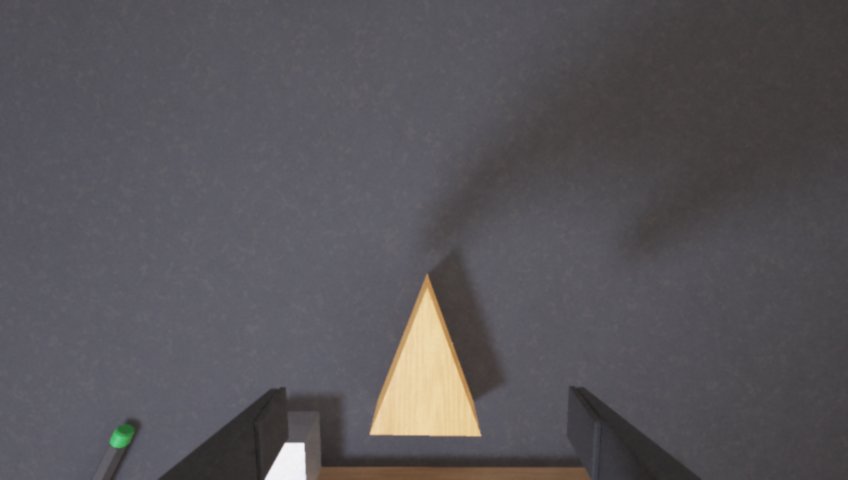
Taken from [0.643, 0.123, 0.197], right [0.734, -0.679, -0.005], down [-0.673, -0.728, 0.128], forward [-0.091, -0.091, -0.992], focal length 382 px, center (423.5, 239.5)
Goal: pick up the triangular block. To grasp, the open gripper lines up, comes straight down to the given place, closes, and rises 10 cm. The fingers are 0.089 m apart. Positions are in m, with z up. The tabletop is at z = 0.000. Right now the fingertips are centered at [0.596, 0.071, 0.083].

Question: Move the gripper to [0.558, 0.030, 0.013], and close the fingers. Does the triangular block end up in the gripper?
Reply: No

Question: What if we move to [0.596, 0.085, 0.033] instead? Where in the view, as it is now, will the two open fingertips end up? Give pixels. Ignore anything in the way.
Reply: [306, 327] and [506, 326]

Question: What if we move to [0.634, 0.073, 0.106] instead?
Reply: [355, 364] and [714, 363]

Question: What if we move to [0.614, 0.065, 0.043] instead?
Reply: [362, 339] and [575, 338]
